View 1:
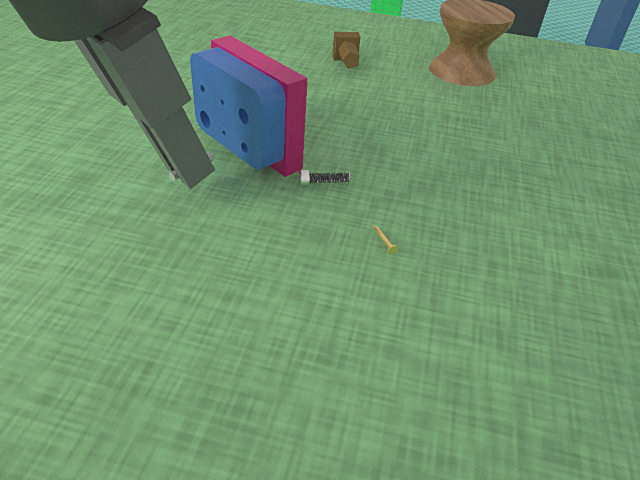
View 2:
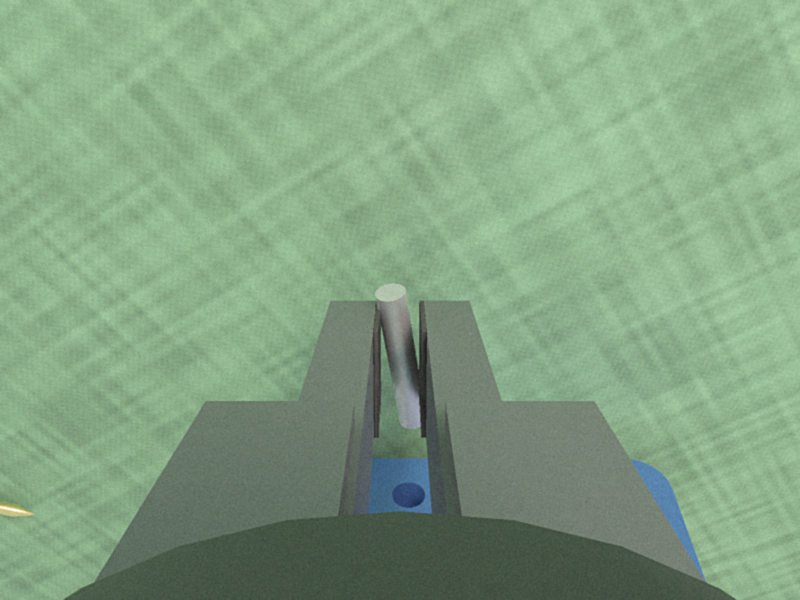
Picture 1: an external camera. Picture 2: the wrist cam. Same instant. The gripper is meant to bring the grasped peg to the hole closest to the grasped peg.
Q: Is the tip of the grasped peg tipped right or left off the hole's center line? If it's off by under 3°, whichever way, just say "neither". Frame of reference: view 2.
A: right
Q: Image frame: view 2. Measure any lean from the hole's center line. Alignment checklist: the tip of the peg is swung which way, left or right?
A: right
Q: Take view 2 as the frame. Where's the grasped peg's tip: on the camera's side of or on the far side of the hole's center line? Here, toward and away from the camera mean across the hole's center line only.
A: camera's side
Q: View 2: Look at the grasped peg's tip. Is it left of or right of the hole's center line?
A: right
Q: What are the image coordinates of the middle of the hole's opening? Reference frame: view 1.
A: [244, 147]
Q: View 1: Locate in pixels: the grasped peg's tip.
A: [211, 156]
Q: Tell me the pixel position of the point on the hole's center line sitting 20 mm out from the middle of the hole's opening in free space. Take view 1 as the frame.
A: [221, 156]
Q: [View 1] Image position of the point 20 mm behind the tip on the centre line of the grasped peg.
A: [189, 168]
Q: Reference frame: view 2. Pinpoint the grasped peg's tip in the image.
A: [413, 419]
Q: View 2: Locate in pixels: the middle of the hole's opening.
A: [408, 494]
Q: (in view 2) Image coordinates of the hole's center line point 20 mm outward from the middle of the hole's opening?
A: [409, 436]
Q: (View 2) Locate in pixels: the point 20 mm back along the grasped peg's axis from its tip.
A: [400, 350]
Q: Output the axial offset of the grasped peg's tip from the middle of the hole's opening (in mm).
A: 28.2
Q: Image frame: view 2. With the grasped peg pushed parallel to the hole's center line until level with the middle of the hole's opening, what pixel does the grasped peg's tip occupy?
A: [412, 503]
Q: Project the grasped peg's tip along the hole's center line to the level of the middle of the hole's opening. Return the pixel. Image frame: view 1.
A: [243, 144]
